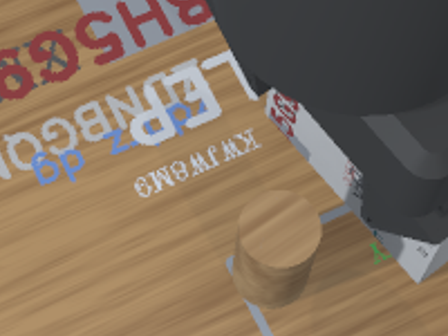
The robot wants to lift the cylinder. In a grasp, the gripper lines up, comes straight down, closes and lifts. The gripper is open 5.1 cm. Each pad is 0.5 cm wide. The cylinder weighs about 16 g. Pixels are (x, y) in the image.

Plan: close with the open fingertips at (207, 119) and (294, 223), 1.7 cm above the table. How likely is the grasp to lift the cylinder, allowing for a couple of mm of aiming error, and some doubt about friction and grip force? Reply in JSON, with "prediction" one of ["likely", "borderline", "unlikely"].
{"prediction": "unlikely"}
